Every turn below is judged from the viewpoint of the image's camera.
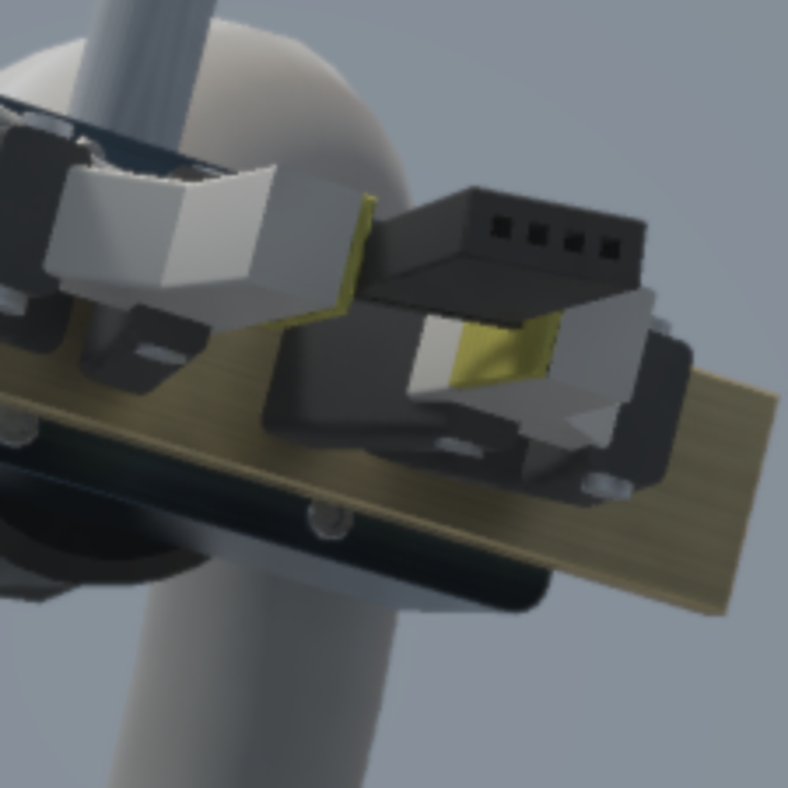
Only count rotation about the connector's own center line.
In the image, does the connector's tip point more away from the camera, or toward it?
Toward
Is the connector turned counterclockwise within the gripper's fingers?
Yes
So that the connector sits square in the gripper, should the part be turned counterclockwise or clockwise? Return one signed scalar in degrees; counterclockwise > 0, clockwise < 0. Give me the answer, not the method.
-7
